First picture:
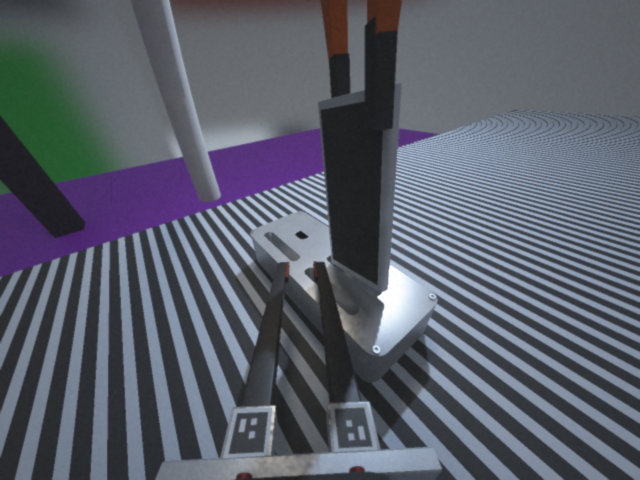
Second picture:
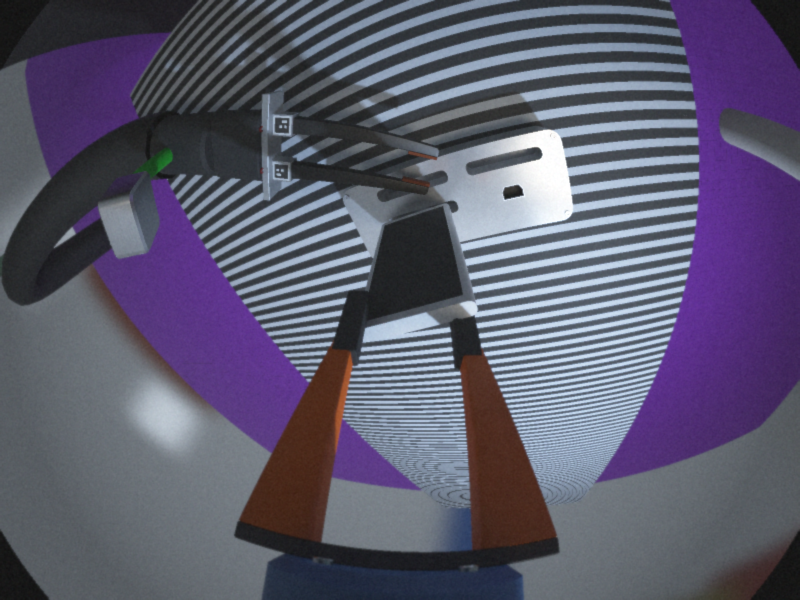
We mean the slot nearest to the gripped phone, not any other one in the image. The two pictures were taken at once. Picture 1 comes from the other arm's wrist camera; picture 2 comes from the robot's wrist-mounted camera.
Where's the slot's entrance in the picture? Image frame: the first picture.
(352, 273)
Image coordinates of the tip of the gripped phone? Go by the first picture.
(357, 273)
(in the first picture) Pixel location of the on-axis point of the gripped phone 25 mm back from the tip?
(356, 248)
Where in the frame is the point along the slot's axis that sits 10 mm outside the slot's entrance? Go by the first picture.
(352, 265)
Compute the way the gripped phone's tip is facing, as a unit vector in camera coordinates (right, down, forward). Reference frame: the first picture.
[0.11, 0.87, 0.48]
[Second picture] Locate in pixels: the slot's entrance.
(422, 214)
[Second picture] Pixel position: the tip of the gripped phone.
(415, 218)
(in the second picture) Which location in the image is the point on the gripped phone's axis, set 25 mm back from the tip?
(415, 230)
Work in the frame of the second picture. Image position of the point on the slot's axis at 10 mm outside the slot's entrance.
(421, 219)
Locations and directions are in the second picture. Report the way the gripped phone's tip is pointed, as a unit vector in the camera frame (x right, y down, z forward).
[0.05, -0.62, 0.78]
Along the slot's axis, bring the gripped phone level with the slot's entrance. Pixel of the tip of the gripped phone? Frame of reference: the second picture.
(416, 216)
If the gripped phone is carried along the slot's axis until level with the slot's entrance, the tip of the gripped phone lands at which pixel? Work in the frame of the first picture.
(356, 277)
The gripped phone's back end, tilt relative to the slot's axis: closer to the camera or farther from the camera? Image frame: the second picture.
Closer
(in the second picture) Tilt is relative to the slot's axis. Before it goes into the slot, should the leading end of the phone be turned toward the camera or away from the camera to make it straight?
toward
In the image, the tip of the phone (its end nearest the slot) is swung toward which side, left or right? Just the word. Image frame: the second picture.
left
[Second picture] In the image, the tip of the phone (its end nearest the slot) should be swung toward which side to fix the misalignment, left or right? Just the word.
right
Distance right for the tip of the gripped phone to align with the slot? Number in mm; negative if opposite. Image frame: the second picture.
5
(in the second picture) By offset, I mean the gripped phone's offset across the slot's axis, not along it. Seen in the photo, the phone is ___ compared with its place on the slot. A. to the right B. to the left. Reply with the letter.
B
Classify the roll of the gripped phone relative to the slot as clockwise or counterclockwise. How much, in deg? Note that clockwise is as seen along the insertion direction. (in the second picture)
1.0 degrees clockwise
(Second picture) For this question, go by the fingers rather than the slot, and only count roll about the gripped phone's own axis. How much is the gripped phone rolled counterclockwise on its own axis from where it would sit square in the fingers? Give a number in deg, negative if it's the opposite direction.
22.3
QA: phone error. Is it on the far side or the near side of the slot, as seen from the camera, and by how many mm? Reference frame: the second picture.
Far side, 3 mm
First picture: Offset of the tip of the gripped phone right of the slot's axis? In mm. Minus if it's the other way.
4
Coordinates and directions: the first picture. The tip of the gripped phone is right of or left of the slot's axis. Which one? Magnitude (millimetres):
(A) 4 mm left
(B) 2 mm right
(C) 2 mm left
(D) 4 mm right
D
